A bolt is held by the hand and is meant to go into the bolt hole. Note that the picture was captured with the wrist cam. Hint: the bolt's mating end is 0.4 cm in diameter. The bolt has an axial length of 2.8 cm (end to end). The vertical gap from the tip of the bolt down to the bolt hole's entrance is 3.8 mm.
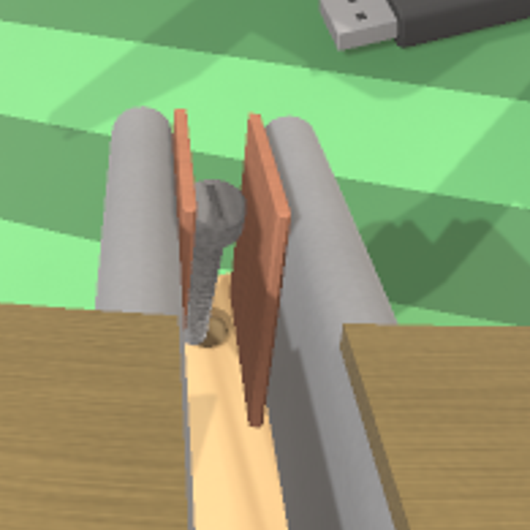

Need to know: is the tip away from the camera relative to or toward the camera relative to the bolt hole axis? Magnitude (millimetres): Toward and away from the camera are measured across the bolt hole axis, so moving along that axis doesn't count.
3.0 mm toward
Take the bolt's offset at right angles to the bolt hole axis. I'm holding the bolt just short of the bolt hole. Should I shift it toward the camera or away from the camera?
I should shift it away from the camera.
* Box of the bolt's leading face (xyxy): [177, 321, 206, 345]
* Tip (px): [191, 333]
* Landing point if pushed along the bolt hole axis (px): [194, 348]
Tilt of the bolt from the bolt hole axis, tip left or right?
Left
